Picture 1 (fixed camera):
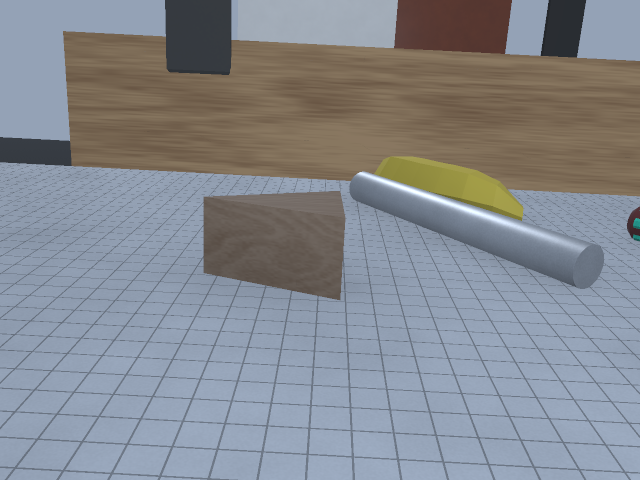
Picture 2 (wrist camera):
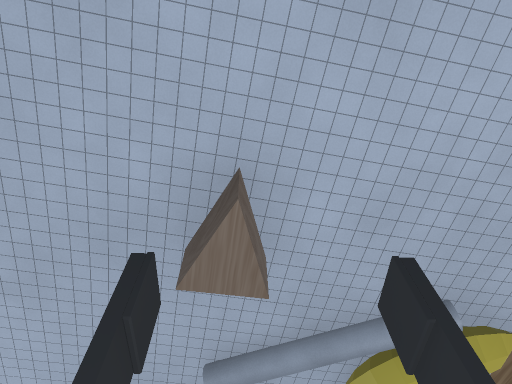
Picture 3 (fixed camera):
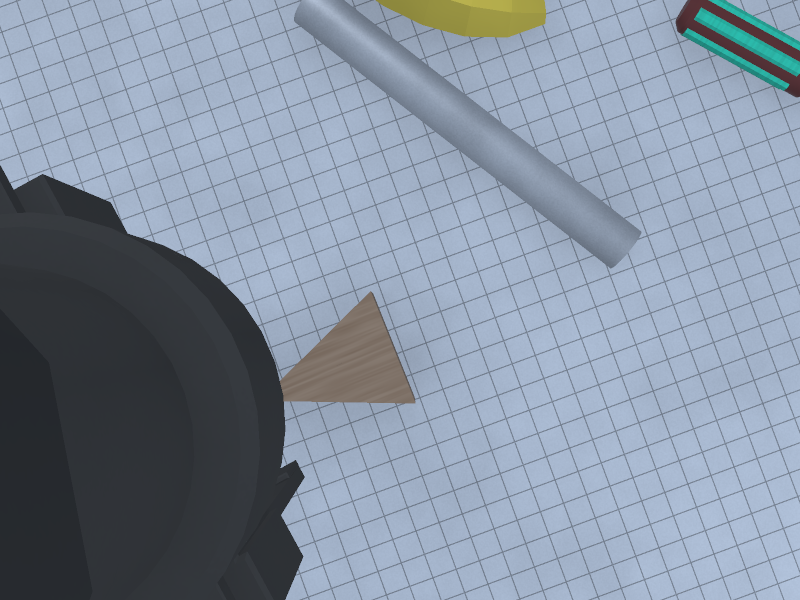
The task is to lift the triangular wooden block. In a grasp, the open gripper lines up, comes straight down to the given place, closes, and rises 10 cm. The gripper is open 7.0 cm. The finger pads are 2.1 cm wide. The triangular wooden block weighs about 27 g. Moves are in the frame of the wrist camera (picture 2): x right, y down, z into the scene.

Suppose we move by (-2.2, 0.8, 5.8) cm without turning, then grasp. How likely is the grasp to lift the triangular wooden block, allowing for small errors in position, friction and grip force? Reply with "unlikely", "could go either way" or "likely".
unlikely

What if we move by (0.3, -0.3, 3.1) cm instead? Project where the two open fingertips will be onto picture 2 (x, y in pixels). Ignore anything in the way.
(187, 251) and (363, 254)

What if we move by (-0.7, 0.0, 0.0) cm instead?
(136, 278) and (362, 281)

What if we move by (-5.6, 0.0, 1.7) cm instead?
(13, 266) and (211, 269)

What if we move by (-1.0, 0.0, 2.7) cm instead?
(151, 260) and (331, 263)

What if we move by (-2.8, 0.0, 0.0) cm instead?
(65, 277) and (293, 280)
